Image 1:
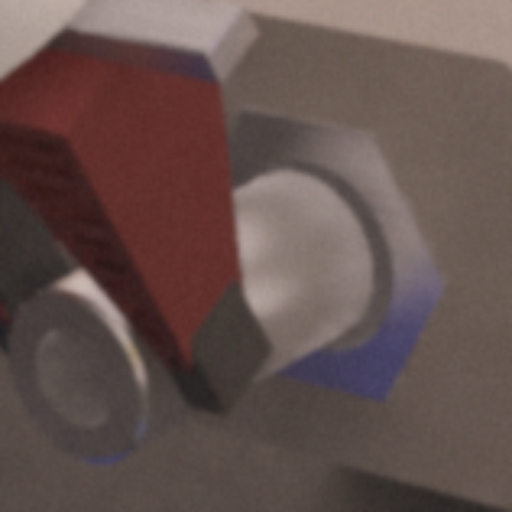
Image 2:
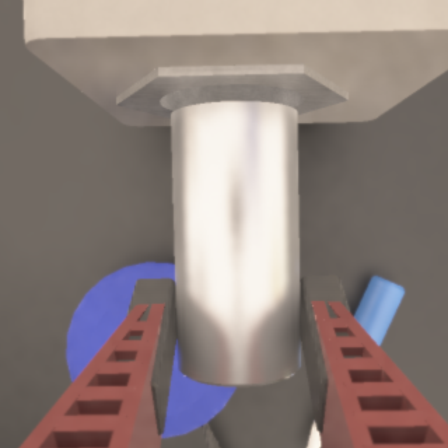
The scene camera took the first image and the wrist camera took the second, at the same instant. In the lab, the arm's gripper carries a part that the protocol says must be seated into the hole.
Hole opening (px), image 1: [313, 256]
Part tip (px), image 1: [303, 254]
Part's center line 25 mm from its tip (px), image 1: [207, 306]
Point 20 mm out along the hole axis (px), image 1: [237, 297]
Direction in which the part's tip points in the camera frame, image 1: [0.60, -0.41, 0.69]
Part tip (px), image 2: [234, 115]
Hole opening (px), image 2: [232, 102]
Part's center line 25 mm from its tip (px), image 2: [236, 226]
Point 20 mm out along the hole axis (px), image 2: [233, 191]
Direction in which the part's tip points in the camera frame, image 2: [-0.02, -1.00, -0.04]
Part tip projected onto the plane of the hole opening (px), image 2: [233, 101]
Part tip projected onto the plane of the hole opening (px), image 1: [314, 248]

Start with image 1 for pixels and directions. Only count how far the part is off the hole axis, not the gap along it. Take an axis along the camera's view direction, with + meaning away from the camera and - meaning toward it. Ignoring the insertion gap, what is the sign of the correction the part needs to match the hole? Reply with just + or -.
+

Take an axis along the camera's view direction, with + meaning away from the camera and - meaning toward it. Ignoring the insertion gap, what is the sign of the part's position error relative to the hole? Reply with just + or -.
-

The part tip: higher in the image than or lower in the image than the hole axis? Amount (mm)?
1.0 mm higher

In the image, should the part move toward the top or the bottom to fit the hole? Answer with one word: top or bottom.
bottom
